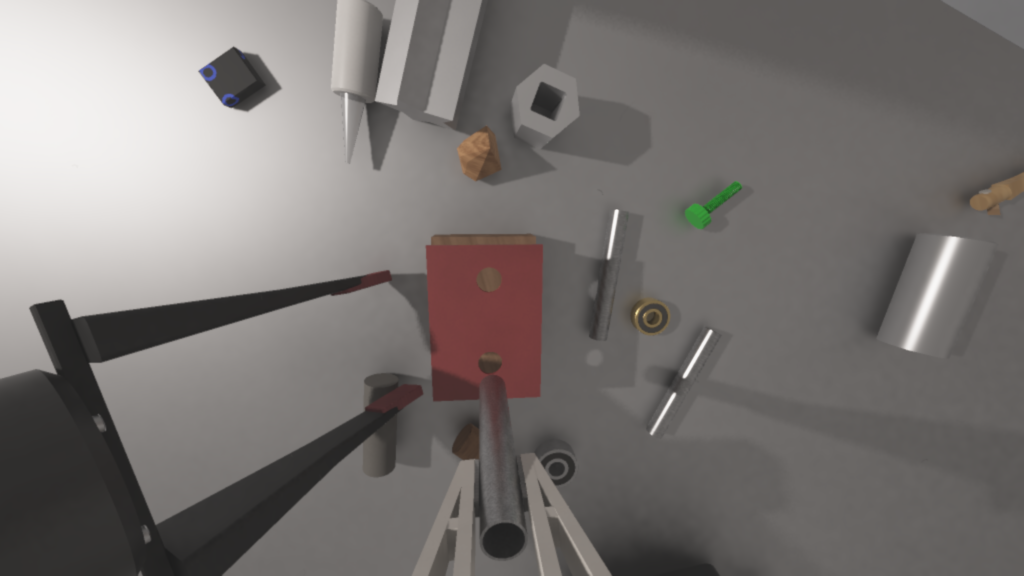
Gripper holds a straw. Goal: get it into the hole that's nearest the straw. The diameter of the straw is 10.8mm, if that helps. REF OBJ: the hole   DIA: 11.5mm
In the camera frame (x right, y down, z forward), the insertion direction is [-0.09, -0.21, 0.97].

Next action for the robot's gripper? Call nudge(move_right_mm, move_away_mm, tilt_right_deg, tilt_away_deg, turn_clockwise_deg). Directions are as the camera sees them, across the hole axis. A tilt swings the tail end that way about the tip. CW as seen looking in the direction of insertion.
nudge(-0.1, 0.0, 0, 0, 0)
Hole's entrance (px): (490, 363)
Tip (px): (492, 386)
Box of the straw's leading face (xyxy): [479, 374, 505, 398]
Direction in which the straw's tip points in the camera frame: [-0.08, -0.20, 0.98]
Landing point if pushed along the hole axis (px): (490, 363)
